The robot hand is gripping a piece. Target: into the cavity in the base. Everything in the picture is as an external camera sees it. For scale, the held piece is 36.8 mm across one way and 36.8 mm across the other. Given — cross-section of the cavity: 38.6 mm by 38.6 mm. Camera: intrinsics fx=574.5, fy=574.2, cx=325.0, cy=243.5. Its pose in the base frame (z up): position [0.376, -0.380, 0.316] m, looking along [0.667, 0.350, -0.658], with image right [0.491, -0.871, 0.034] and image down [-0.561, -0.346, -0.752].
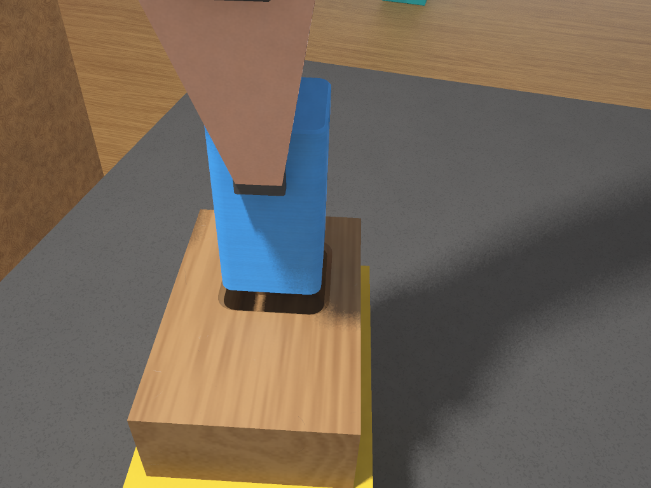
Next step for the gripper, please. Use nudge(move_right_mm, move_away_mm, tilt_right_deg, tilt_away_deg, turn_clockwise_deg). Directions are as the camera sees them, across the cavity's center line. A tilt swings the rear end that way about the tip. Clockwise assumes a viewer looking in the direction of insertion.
nudge(0.5, 0.0, 0, 0, 0)
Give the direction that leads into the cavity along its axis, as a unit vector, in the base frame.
[0.00, 0.00, -1.00]
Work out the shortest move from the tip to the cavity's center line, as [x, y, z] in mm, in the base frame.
[0.3, -0.5, 0.0]
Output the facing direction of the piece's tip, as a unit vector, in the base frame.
[0.00, 0.00, -1.00]
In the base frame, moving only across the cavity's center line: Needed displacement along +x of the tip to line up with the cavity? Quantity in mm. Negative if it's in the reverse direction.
0
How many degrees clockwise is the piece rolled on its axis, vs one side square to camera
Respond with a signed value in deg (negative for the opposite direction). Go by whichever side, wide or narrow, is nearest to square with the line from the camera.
8
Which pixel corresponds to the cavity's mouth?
(277, 272)
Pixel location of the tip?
(276, 260)
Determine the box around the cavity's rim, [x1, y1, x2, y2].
[220, 238, 328, 311]
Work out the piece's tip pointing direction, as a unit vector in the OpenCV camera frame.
[-0.03, 0.76, 0.65]
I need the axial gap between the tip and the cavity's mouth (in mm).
7
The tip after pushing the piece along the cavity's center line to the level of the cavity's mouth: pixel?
(276, 272)
